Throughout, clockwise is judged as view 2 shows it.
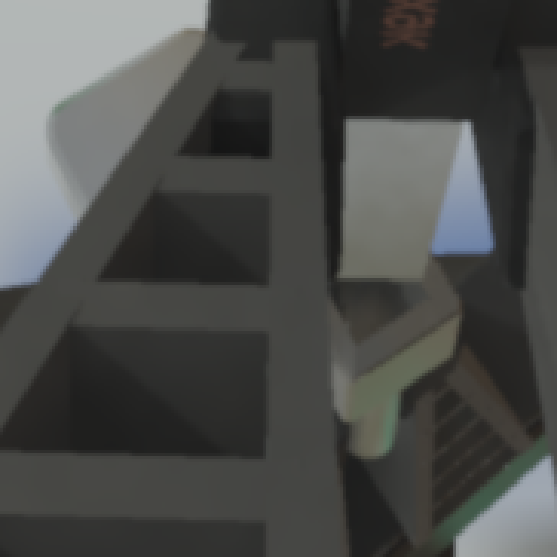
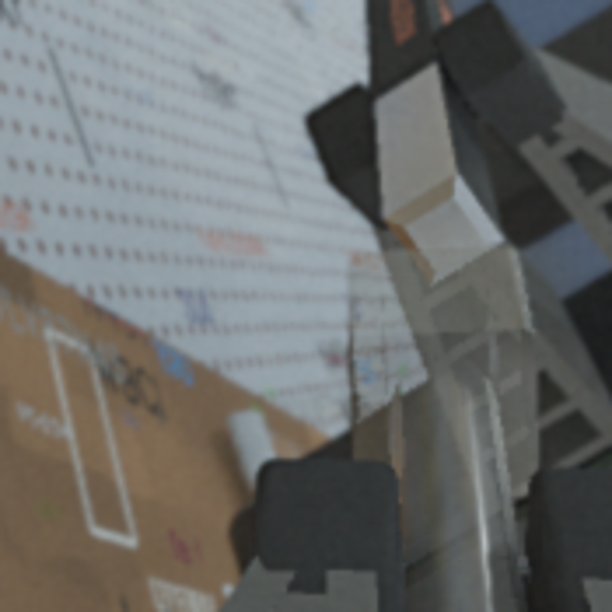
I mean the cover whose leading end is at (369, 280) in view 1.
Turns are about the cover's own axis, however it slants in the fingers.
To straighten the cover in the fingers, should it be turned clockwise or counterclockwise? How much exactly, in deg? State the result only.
clockwise, 5 deg
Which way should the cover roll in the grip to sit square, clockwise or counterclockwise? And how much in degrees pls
clockwise, 5 deg
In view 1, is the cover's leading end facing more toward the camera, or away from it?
toward
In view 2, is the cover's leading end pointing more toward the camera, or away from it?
away
